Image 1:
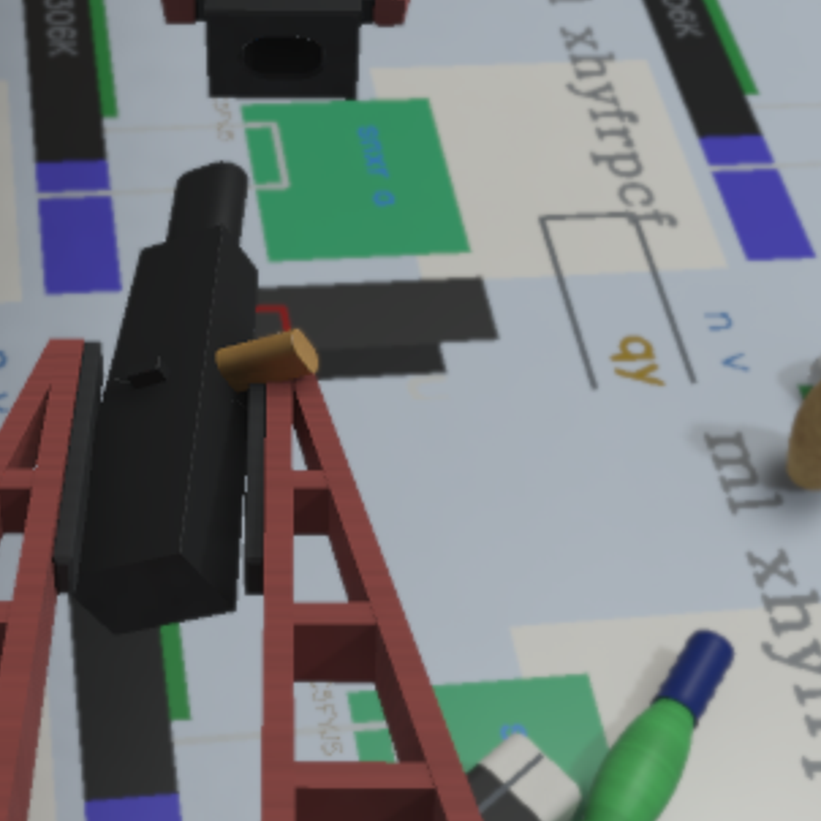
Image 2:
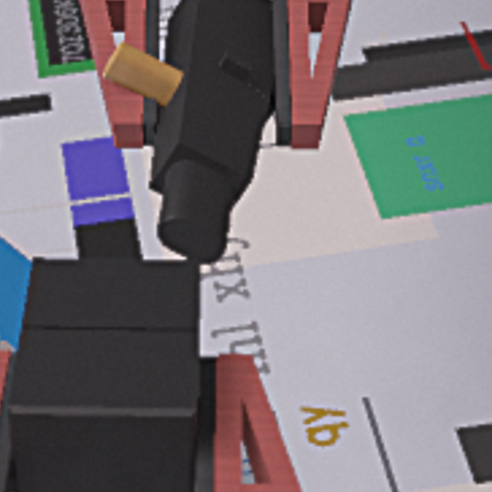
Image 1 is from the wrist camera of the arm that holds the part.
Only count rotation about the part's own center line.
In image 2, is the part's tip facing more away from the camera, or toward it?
Toward
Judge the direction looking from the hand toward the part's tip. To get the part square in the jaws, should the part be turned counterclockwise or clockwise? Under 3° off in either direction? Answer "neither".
Clockwise
